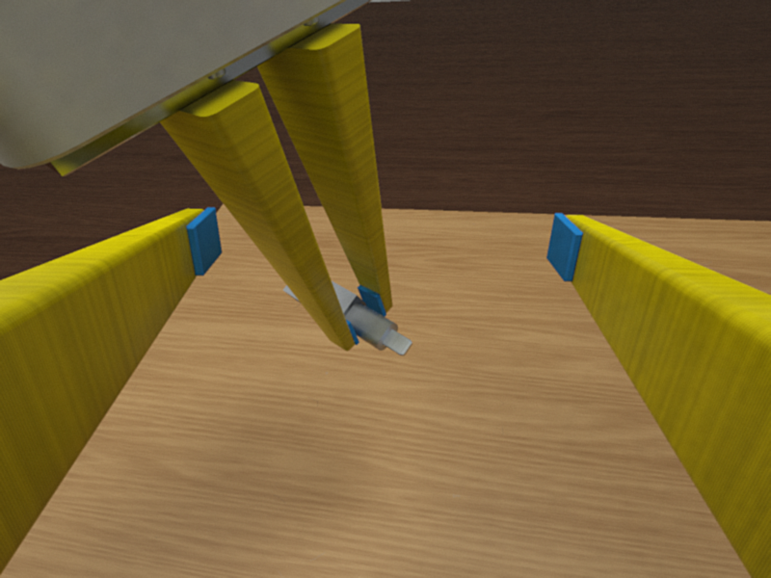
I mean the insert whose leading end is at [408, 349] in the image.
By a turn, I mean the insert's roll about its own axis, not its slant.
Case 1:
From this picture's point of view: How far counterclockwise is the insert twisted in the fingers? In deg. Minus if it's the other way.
18

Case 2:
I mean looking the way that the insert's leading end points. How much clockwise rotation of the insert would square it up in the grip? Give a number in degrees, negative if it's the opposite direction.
-18

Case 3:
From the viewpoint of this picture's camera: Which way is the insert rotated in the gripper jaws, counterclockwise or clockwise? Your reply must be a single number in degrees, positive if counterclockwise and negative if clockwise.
18

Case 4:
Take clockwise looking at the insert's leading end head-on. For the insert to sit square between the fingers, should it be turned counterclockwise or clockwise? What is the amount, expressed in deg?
Clockwise, 18 degrees

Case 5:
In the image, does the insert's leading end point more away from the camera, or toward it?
Toward
